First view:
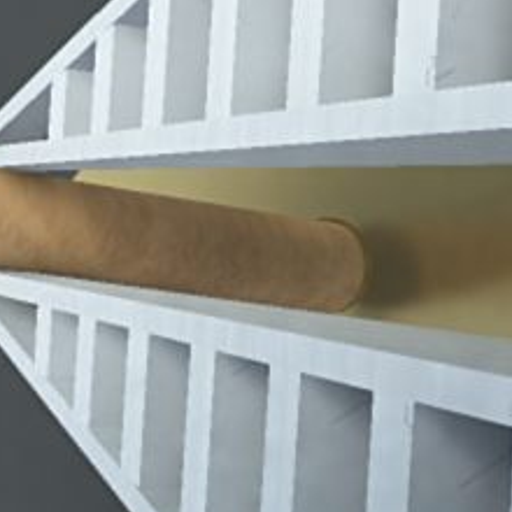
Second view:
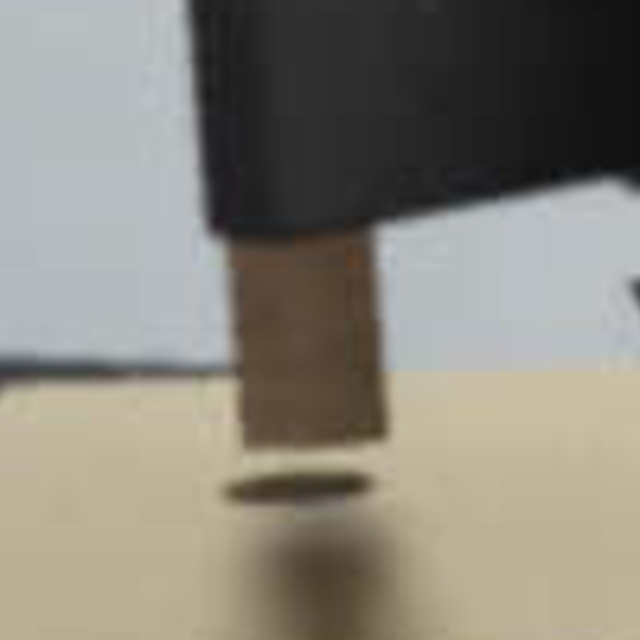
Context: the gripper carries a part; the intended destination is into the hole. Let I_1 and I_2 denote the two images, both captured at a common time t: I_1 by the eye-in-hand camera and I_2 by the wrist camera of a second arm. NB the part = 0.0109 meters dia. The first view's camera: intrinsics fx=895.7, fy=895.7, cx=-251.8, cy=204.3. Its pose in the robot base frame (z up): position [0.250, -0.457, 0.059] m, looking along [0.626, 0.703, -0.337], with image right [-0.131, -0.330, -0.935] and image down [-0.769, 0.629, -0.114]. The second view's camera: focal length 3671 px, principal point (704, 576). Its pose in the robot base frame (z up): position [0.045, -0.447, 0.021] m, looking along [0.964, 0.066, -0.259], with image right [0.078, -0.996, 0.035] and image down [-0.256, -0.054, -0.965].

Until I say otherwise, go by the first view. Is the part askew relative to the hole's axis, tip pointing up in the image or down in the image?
Down

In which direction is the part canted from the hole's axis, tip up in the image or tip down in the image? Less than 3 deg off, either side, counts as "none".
Down

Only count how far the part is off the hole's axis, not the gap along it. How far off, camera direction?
2.9 mm too close to the camera.

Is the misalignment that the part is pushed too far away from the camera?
No

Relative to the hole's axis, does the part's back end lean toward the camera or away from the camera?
Away
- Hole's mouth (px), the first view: (326, 265)
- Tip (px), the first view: (323, 268)
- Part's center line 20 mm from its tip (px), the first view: (170, 245)
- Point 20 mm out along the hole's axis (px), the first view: (190, 258)
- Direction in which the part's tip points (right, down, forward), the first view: [0.97, 0.14, 0.18]
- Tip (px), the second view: (315, 443)
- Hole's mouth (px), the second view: (298, 487)
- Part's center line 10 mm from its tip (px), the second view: (305, 305)
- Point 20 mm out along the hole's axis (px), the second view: (276, 217)
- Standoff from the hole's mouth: 0.0037 m
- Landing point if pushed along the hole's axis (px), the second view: (319, 493)
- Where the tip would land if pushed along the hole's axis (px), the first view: (348, 270)
